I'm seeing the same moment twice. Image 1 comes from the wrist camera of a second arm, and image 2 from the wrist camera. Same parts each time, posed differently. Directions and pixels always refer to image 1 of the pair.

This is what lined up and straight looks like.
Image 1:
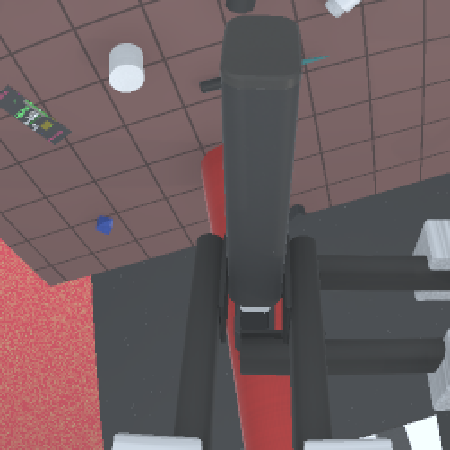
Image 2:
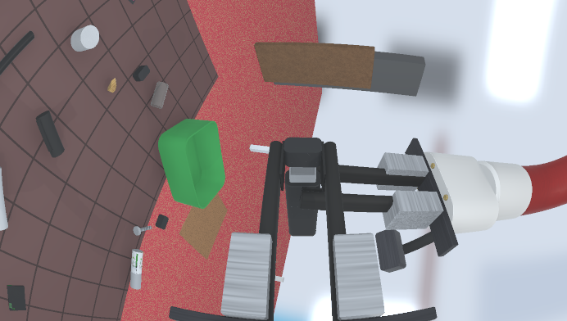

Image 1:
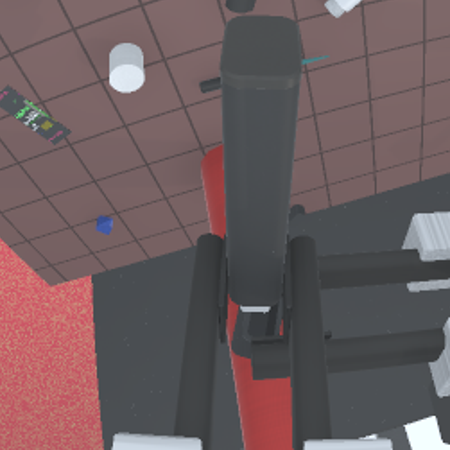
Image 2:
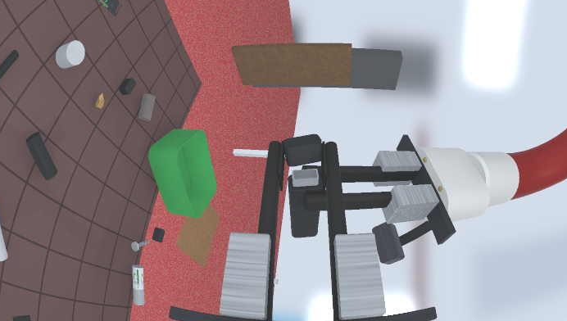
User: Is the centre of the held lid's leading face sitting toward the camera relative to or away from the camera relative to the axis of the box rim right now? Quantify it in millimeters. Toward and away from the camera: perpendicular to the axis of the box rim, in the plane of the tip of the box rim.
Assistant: Away, 1.5 mm

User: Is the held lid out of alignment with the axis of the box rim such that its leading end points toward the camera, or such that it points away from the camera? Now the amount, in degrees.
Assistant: Toward, 4.0 degrees

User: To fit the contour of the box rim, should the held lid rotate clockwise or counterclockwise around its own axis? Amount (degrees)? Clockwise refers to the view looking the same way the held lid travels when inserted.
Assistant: Clockwise, 7.9 degrees

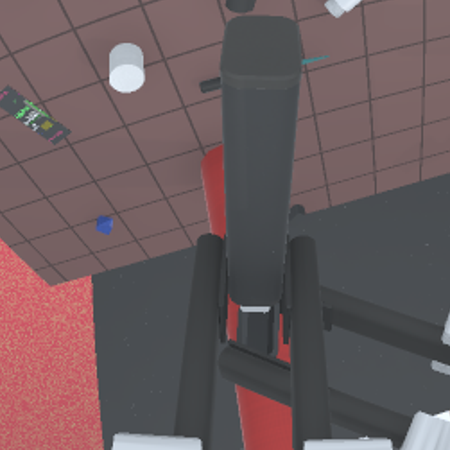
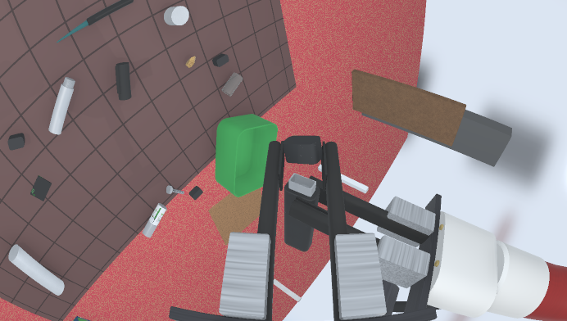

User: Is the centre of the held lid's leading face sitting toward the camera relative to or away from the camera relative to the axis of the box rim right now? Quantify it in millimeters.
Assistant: Toward, 1.2 mm

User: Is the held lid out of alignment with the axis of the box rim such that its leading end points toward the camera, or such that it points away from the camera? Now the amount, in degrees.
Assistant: Toward, 19.8 degrees

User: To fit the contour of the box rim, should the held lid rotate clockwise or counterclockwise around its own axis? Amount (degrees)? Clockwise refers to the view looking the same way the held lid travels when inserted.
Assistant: Counterclockwise, 0.3 degrees

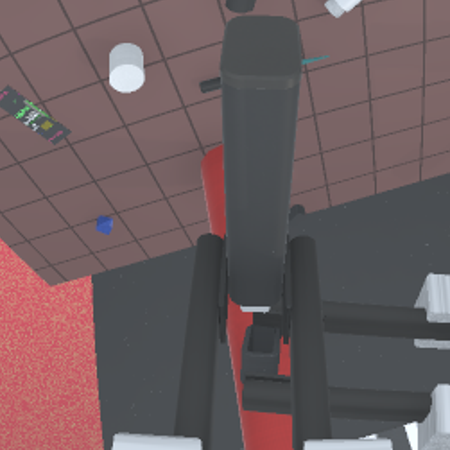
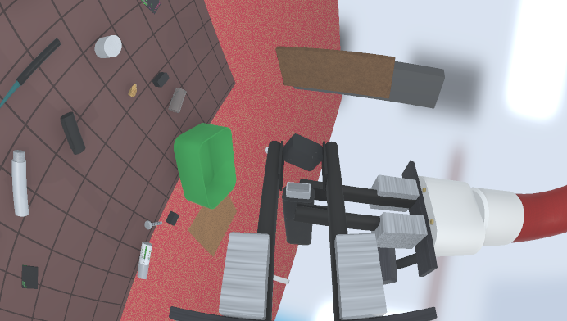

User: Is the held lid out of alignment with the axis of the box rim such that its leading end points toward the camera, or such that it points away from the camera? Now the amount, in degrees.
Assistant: Away, 31.3 degrees

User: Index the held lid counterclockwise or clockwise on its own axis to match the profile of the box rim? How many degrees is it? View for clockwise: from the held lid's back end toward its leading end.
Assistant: Clockwise, 5.5 degrees
